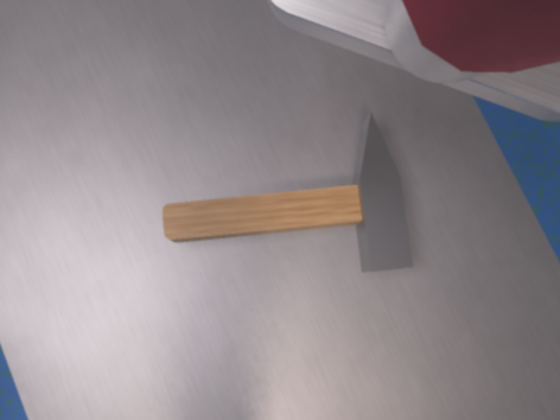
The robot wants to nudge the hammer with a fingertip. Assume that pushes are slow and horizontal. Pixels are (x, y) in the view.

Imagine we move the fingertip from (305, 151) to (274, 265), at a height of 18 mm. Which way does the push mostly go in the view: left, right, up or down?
down

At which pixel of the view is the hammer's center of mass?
(369, 208)

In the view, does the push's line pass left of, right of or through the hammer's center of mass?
Left of it

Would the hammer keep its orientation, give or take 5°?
No
